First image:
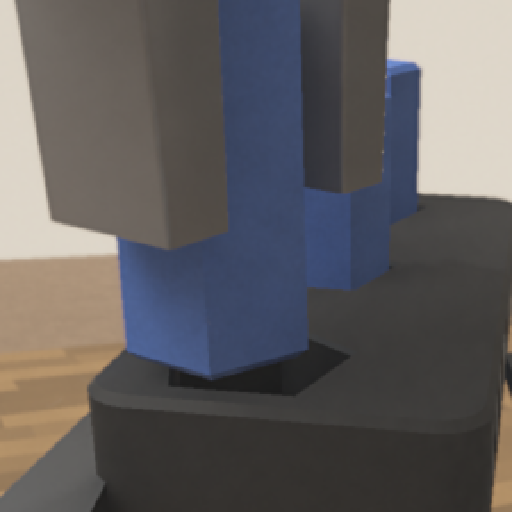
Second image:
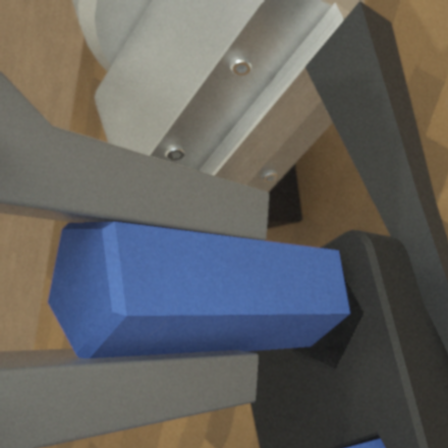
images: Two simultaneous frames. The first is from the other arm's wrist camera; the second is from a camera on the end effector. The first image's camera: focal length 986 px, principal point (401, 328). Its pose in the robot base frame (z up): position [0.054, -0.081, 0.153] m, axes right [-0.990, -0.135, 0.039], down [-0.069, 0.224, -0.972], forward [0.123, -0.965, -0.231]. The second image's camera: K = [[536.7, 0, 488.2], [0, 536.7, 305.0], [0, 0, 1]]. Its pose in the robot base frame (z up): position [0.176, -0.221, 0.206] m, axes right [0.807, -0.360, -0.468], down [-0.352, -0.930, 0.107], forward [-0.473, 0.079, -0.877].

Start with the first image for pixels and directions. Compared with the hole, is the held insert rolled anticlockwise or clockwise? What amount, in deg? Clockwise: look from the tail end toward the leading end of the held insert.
Clockwise, 25°

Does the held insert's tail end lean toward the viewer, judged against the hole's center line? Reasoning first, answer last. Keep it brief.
If it were straight, the held insert would be seen about 68° from end-on
It's seen about 69° from end-on
Its tail end leans 69 - 68 = 1° away from the viewer, so its leading end points toward the viewer
So: No

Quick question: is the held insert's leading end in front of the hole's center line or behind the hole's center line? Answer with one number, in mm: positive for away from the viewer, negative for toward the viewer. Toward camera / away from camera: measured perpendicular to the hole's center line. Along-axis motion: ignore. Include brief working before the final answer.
The first image: leading end at (221, 348), hole at (255, 356)
The second image: leading end at (317, 293), hole at (320, 315)
Let g be the gap along the axis, d the offset away from the first image's camera, and s the offset to the right in the first image
s ≈ -4.2 mm
In the first image it looks 1.2 mm out along the axis: 0.92 g + 0.39 d + 0.01 s = 1.2
In the second image it looks -4.7 mm across the axis (down is positive): 0.79 d + 0.62 s = -4.7
Solving: g = 2.5 mm, d = -2.7 mm
So: -2.7

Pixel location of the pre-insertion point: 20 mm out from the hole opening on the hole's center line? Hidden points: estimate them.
(250, 205)

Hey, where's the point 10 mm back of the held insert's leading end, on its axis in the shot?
(217, 271)

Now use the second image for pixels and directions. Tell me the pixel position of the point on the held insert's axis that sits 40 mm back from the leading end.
(114, 286)

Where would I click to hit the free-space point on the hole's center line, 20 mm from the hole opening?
(238, 314)

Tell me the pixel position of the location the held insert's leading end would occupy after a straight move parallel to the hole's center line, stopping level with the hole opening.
(326, 293)

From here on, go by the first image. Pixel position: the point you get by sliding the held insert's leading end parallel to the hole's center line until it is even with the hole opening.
(222, 366)

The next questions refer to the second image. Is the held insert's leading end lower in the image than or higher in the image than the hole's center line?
Higher
